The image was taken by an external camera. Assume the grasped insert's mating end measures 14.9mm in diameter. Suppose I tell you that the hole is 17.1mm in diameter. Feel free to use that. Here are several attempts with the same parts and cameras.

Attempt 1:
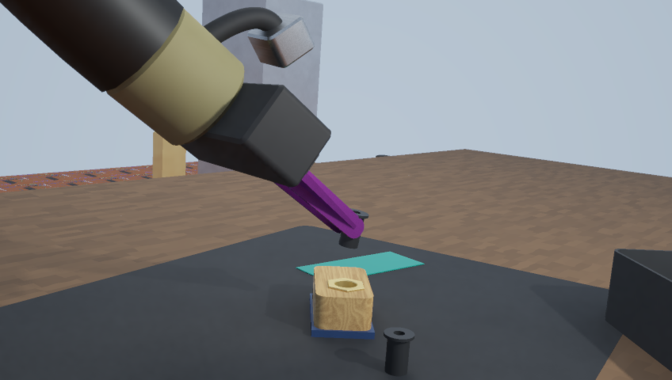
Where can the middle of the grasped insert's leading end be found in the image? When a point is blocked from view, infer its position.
x=348, y=245
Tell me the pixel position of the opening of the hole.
x=345, y=283

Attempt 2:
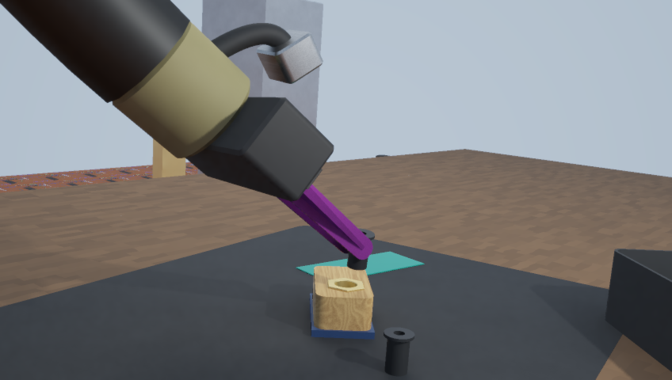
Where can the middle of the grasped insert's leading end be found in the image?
x=356, y=266
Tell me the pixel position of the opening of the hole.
x=345, y=283

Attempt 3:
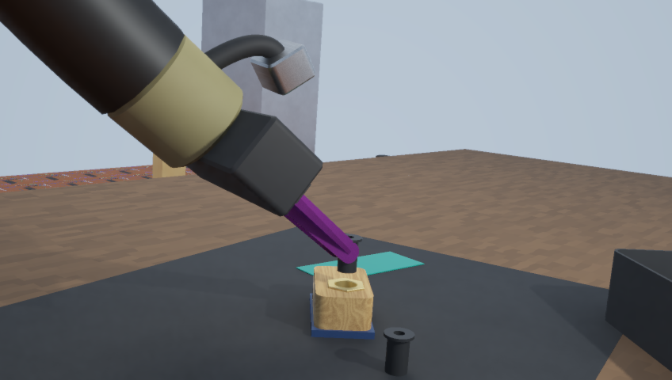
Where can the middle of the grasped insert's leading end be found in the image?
x=346, y=270
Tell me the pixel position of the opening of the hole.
x=345, y=283

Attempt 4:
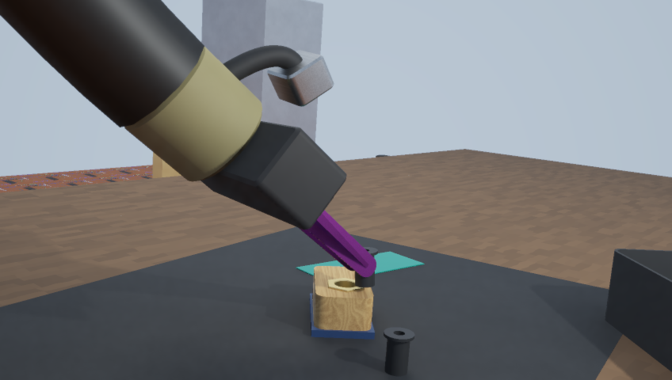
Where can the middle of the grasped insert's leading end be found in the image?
x=364, y=284
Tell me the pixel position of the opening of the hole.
x=345, y=283

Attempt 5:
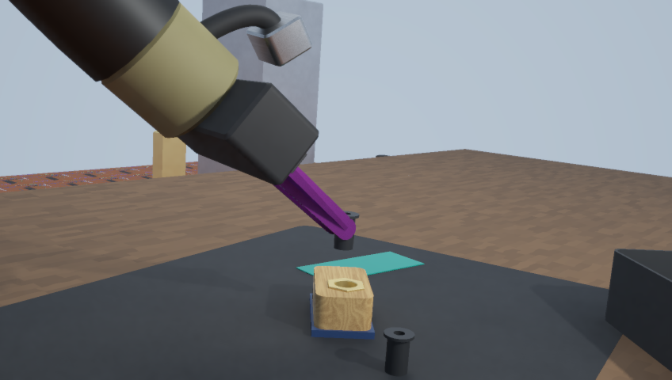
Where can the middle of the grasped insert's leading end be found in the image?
x=343, y=247
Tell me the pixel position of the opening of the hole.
x=345, y=283

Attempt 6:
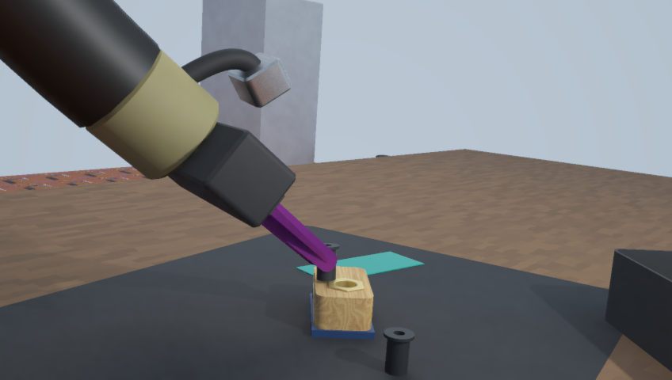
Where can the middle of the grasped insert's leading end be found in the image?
x=326, y=279
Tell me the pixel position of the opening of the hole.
x=345, y=283

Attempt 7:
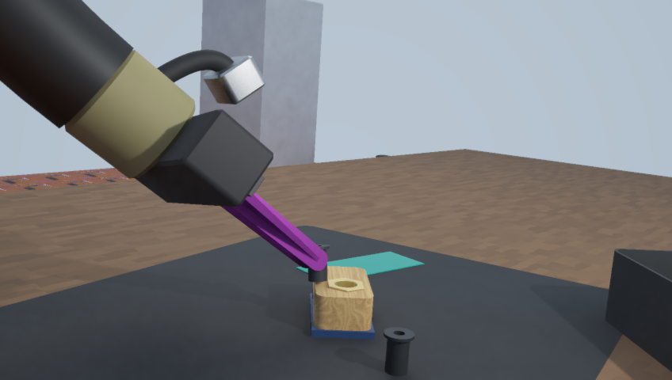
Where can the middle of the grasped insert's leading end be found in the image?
x=318, y=280
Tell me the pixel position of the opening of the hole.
x=345, y=283

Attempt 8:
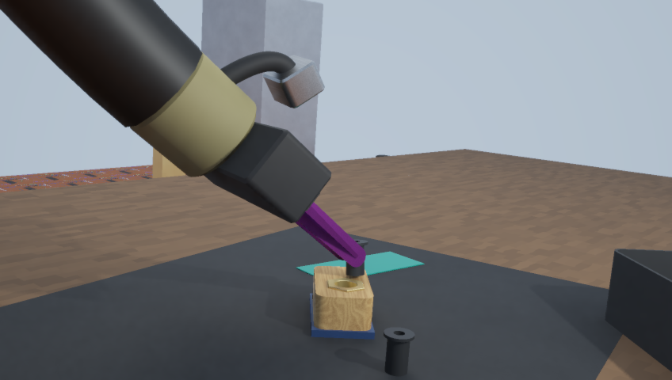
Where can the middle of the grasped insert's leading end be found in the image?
x=355, y=274
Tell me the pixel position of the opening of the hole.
x=345, y=283
